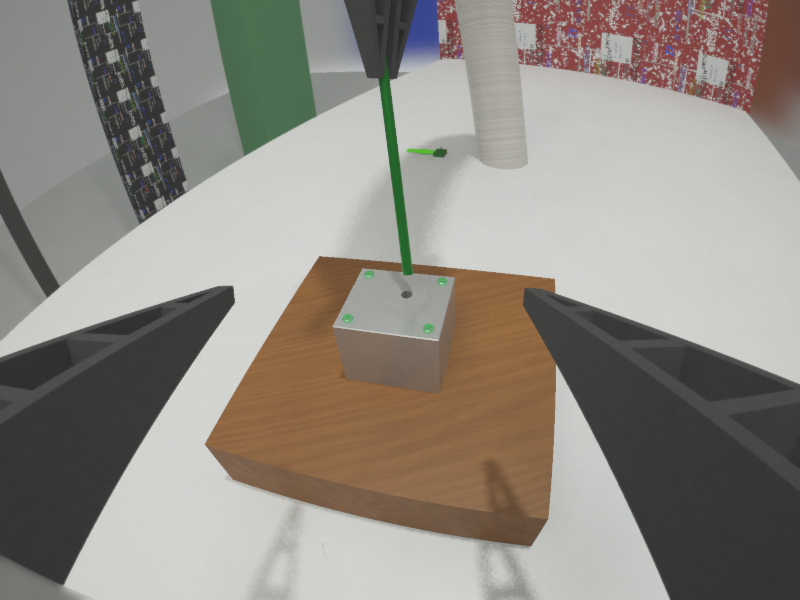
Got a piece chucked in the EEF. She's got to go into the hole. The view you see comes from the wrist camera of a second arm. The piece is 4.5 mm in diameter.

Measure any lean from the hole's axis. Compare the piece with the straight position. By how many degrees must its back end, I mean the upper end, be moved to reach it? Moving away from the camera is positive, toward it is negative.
-20°
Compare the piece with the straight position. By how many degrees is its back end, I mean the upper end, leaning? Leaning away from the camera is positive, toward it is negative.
+20°
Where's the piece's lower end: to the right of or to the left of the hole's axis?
right
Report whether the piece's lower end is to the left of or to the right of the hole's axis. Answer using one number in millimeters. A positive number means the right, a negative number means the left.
1.4
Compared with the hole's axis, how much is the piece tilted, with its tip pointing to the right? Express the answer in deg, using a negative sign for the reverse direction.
2
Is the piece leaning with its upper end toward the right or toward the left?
Its upper end is leaning toward the left.
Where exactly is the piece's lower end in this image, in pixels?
(408, 273)
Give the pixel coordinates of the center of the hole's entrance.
(406, 294)
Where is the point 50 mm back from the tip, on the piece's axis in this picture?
(394, 160)
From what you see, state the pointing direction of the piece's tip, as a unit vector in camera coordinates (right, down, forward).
[0.12, 0.92, 0.37]
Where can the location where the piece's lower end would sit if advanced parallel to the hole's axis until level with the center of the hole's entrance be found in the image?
(409, 293)
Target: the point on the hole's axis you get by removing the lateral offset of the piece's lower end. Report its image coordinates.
(405, 275)
